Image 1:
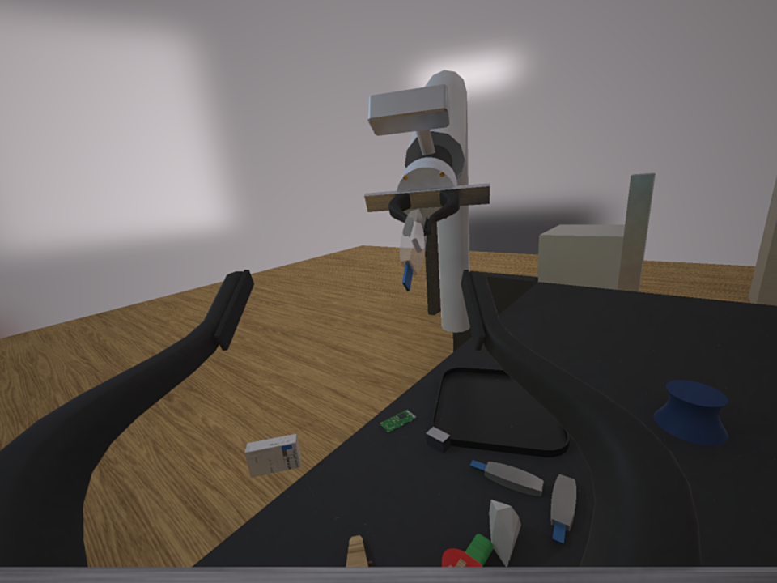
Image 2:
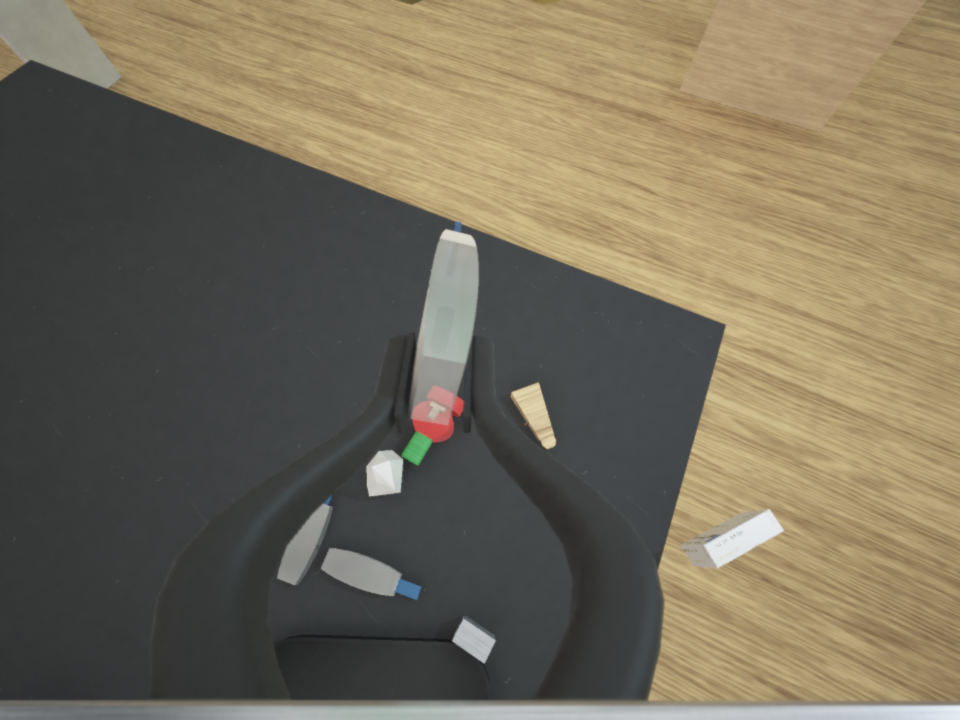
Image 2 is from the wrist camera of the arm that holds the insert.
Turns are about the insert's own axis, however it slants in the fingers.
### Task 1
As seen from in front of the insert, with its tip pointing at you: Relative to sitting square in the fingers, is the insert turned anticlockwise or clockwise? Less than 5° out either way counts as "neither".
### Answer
anticlockwise
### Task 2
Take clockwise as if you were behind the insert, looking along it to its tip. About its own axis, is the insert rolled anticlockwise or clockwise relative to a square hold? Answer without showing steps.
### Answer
clockwise
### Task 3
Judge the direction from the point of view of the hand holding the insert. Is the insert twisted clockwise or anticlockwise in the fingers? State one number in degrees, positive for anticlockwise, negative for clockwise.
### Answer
-14
